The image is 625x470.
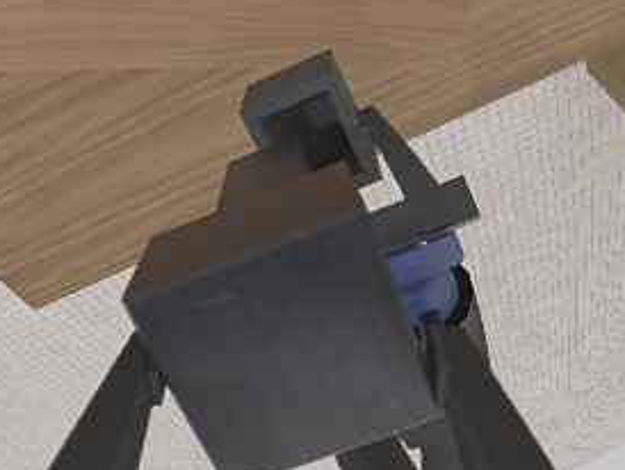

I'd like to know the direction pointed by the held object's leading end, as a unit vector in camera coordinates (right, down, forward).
[-0.04, -0.25, 0.97]
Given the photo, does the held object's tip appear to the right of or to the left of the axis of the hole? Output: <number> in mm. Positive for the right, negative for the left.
-9.8
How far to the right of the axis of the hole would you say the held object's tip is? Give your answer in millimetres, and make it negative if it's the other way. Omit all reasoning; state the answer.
-9.8
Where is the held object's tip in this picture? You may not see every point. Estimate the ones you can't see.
(280, 192)
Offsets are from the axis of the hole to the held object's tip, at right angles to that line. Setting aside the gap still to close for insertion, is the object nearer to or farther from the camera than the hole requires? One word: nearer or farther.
farther
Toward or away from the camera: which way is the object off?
Away from the camera
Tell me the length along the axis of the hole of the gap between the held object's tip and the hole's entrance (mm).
16.3
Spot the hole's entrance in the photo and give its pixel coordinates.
(312, 147)
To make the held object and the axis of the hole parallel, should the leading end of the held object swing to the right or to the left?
right
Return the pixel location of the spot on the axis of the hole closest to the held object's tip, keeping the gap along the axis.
(312, 166)
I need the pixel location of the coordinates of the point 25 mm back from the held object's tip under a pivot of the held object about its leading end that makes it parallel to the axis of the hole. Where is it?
(277, 229)
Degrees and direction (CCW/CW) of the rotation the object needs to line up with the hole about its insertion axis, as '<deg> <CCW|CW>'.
3 CCW
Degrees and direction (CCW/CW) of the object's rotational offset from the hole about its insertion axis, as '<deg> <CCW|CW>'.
3 CW
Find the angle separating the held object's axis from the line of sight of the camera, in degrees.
16
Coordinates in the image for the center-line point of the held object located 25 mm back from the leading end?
(281, 215)
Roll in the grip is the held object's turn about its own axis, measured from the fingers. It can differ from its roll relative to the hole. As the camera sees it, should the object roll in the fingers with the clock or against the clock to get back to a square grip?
with the clock
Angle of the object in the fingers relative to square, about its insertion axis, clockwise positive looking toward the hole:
-21°
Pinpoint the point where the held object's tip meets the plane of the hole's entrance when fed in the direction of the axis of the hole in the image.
(282, 171)
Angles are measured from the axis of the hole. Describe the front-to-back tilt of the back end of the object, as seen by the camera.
Leaning toward the camera
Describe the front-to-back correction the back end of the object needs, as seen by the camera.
Leaning away from the camera
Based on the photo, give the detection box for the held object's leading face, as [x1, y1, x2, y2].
[228, 135, 331, 247]
